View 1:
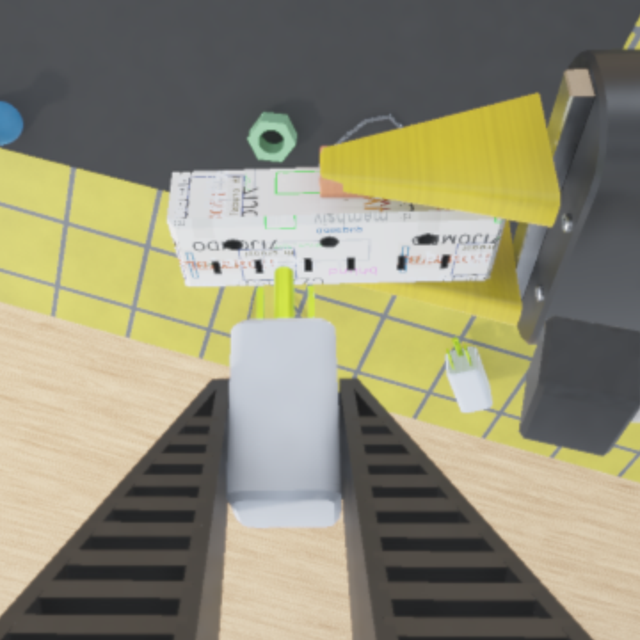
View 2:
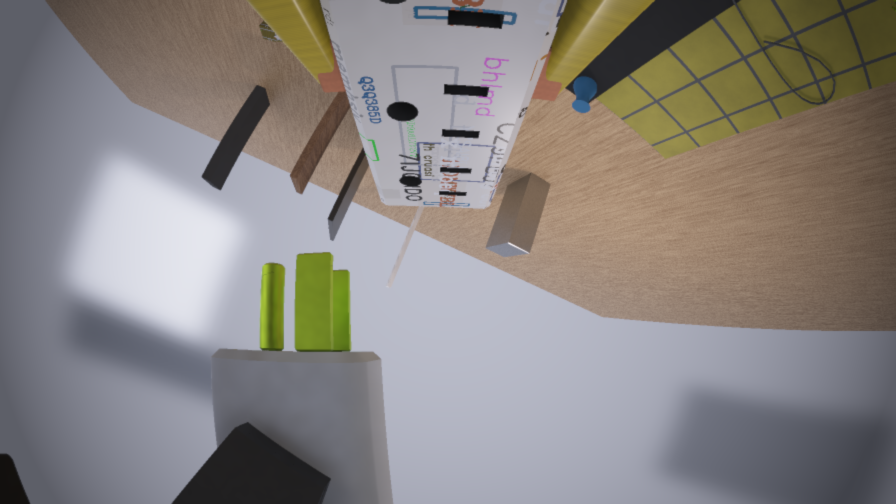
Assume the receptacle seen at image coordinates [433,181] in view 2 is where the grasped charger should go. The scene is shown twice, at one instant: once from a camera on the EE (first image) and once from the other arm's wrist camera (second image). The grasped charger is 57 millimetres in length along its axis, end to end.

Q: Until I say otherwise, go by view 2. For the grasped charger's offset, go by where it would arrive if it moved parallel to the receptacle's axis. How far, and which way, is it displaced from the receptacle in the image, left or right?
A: 27 mm left
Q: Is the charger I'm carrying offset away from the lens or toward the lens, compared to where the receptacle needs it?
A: It's offset toward the lens.
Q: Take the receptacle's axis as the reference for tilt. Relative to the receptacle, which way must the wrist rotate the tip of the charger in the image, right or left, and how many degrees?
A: Right, 5 degrees
